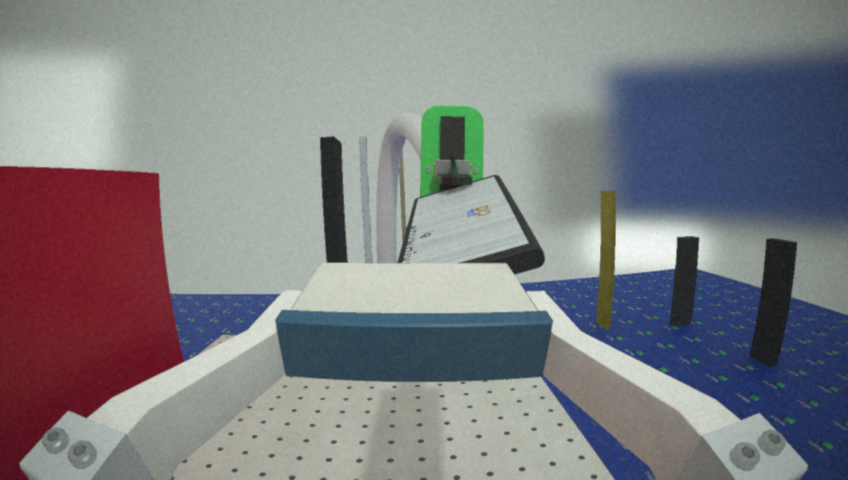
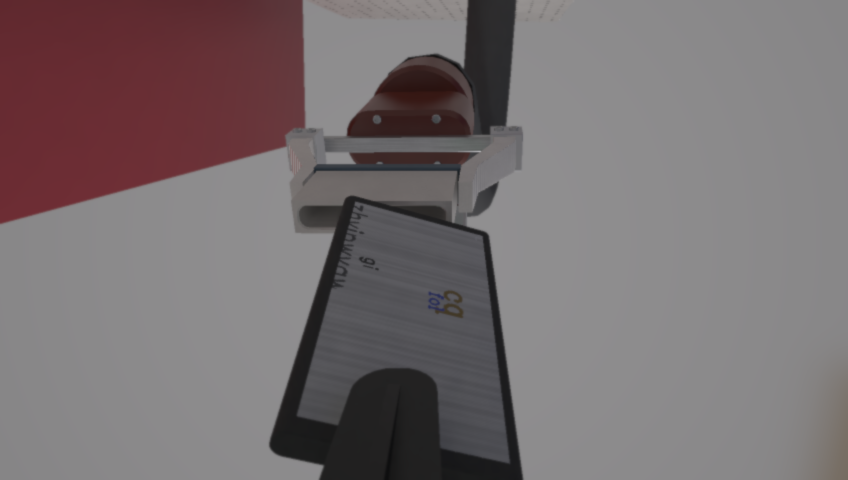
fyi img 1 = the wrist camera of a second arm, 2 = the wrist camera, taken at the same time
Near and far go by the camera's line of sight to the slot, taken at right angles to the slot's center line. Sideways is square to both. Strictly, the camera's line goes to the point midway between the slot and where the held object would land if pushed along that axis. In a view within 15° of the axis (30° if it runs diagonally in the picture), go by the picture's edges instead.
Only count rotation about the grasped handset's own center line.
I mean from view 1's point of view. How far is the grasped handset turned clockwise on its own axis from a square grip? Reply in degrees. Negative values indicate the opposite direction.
-19
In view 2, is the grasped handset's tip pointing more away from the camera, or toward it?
away
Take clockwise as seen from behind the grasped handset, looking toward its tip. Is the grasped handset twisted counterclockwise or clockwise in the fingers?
clockwise
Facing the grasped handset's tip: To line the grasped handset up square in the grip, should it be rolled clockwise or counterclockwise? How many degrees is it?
clockwise, 19°
